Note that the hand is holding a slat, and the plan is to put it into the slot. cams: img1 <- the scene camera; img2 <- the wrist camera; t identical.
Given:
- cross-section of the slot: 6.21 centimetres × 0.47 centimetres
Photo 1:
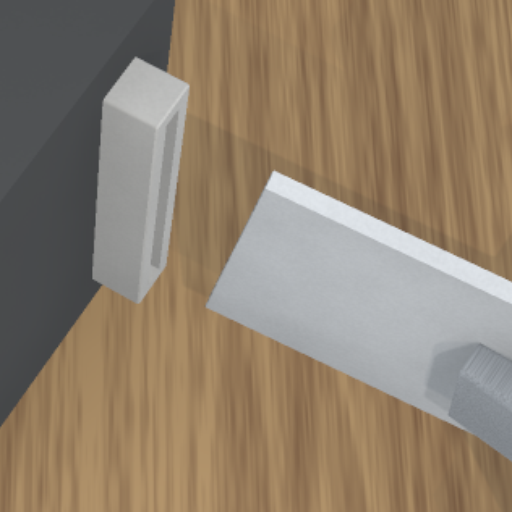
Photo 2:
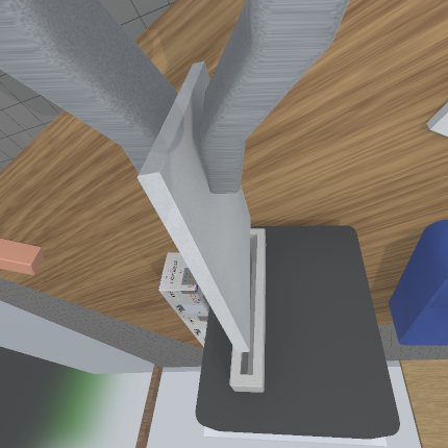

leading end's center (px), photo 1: [236, 243]
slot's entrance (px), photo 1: [162, 202]
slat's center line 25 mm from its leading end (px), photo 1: [349, 296]
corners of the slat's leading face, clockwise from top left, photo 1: [273, 170], [264, 188], [204, 306], [212, 291]
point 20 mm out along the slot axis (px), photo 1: [248, 248]
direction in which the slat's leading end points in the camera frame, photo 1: [-0.90, -0.43, 0.08]
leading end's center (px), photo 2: [245, 271]
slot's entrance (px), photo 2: [250, 293]
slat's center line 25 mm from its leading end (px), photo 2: [229, 229]
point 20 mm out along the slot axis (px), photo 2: [246, 272]
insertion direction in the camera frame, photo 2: [0.08, 0.65, 0.75]
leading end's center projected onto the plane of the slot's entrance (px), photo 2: [248, 289]
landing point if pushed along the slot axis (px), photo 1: [163, 204]

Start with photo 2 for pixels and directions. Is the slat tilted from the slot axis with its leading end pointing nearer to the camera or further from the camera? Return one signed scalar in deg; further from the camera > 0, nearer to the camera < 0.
-10

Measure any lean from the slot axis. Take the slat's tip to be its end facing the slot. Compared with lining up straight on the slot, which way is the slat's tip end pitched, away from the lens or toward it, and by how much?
Toward the lens, 10°

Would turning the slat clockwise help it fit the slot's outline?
Yes.

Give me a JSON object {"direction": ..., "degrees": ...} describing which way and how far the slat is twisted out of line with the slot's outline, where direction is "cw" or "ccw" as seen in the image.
{"direction": "ccw", "degrees": 4}

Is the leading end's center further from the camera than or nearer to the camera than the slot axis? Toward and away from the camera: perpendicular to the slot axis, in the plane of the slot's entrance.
further

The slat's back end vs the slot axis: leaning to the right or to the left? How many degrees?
left, 6°

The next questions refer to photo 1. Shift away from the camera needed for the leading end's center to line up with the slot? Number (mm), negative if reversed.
-1.9
